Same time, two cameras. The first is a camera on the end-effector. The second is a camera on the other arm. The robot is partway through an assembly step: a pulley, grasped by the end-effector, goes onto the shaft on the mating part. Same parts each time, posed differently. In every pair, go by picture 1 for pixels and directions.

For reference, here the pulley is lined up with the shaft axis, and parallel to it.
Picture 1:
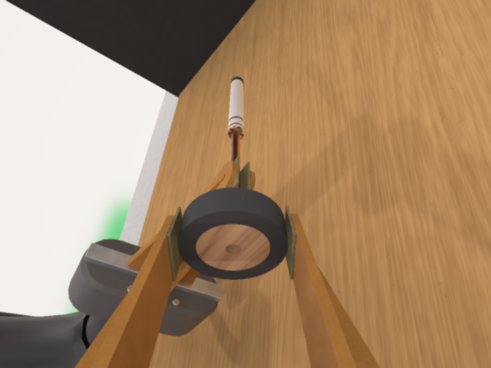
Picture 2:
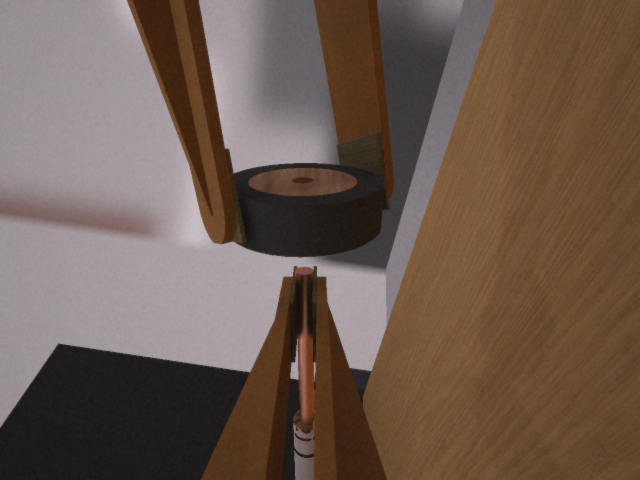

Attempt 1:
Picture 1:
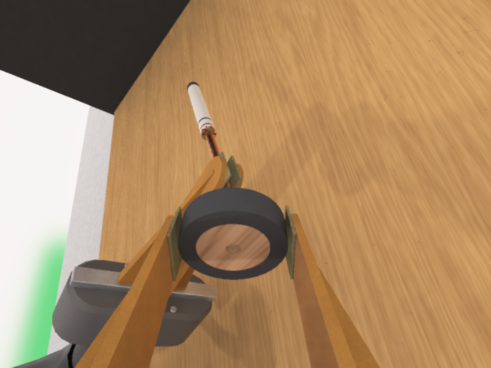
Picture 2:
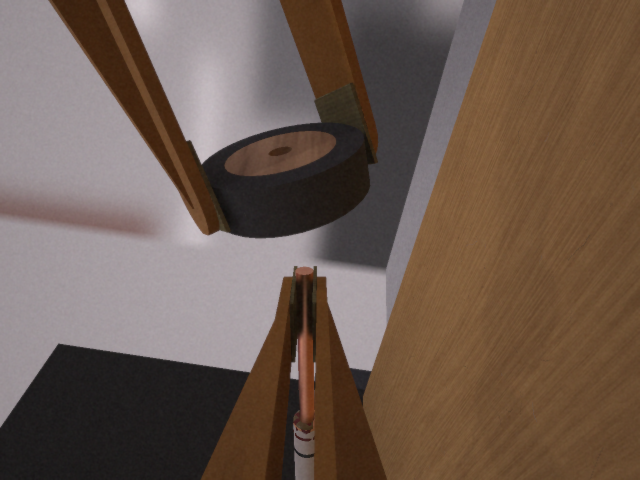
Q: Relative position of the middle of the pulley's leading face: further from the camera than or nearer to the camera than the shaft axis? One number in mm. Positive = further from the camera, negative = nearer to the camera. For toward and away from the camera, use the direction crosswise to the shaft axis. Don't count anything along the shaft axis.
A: -2.4
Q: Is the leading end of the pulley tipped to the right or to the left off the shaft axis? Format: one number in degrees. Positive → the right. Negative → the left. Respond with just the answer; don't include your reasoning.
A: 14

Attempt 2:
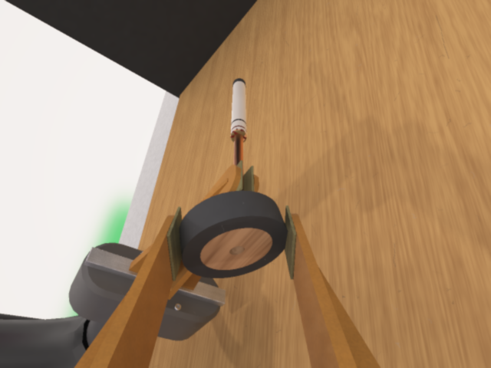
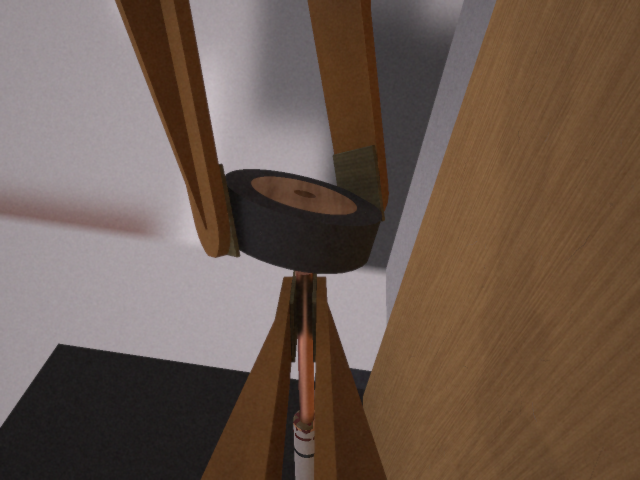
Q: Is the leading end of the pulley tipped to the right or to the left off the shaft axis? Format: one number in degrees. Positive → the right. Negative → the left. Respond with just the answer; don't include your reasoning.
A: -13

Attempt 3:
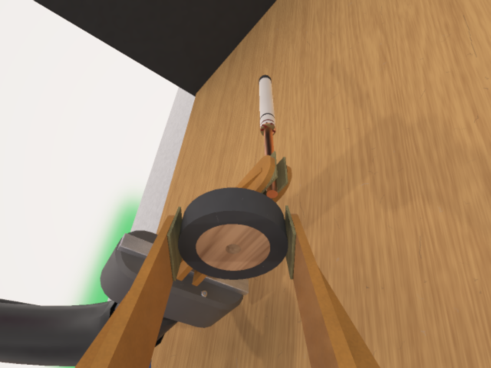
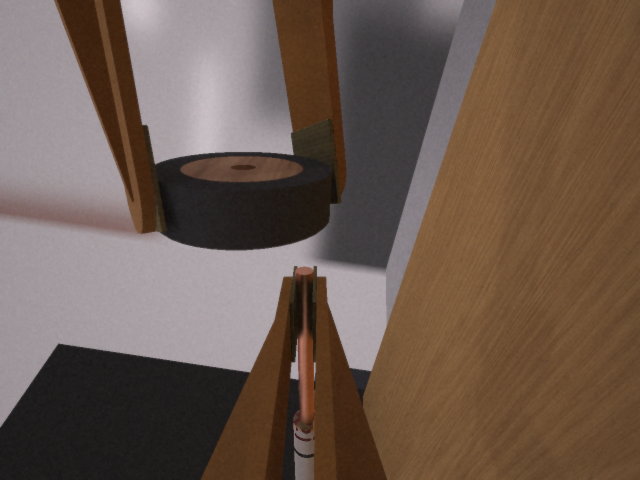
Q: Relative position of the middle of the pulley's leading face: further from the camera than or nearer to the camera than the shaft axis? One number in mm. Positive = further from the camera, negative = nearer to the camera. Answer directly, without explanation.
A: -0.6
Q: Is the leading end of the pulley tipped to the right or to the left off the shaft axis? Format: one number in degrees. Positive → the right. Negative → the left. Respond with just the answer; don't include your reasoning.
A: -2

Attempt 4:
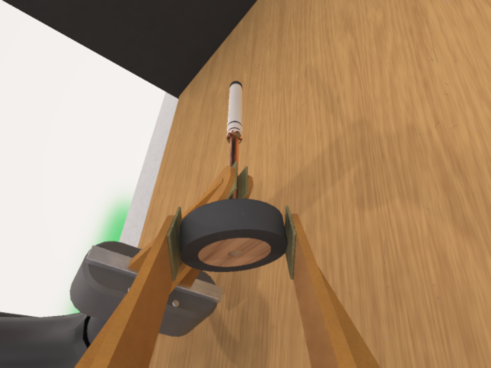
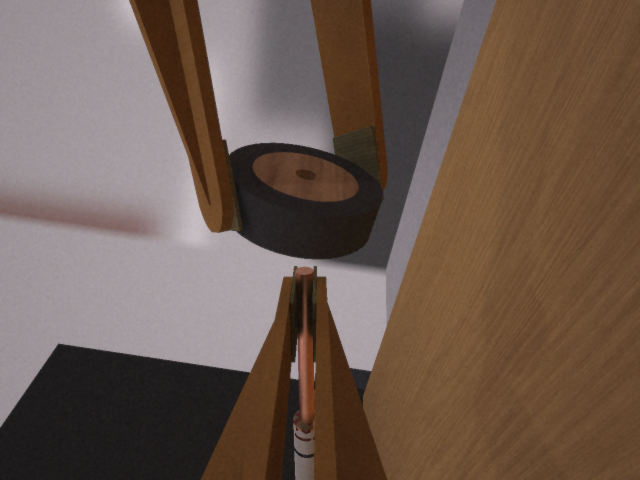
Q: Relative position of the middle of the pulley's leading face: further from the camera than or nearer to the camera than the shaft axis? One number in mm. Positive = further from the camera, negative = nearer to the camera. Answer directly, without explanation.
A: -4.8
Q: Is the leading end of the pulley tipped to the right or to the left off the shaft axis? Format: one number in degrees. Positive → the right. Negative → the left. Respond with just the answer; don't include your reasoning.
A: -6
